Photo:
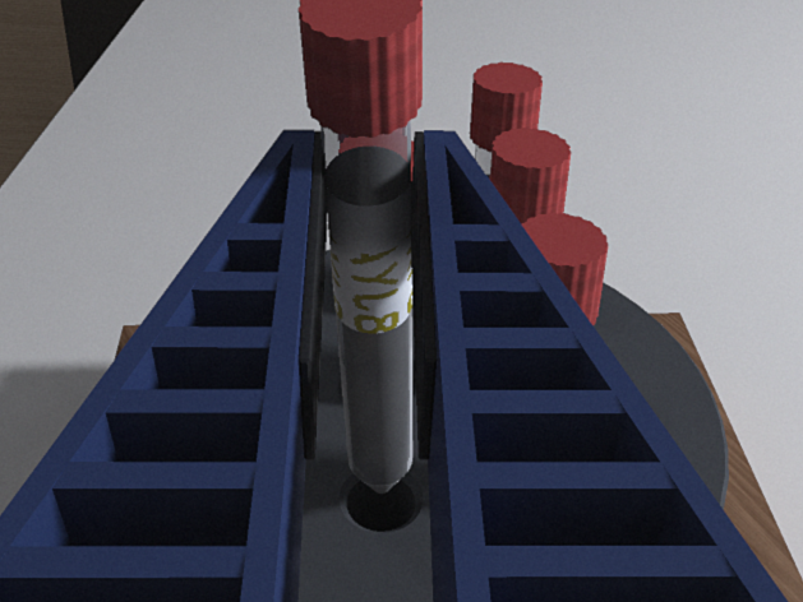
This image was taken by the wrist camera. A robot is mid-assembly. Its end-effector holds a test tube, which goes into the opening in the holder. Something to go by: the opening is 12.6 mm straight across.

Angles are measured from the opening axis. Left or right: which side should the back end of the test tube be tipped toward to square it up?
Right

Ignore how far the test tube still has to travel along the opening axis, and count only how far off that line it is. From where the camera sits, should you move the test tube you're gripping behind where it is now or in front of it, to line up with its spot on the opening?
Behind

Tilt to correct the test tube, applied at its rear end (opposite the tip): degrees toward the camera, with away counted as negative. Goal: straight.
-11°

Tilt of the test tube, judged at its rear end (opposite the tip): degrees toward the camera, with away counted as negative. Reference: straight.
11°

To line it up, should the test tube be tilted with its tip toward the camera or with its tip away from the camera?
Tilt it 11° with its tip toward the camera.
